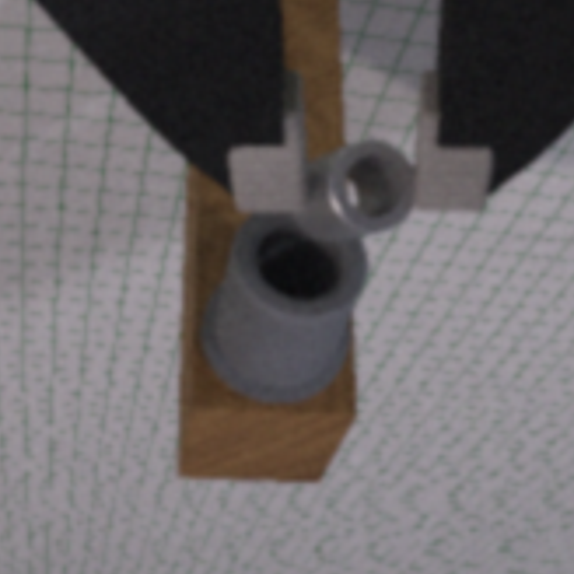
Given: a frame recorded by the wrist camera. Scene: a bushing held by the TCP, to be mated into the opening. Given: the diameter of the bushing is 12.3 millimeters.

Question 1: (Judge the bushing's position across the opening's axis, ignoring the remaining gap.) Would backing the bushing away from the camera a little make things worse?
Yes
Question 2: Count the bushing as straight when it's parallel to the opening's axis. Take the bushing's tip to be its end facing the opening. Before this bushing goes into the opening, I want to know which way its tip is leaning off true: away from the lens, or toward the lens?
Away from the lens
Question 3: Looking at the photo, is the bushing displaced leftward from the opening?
No
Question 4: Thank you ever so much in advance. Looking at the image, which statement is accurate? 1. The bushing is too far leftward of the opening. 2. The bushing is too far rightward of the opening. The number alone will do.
2
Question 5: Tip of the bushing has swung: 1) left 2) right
1
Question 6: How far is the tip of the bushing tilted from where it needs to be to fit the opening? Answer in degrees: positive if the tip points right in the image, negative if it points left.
-17°
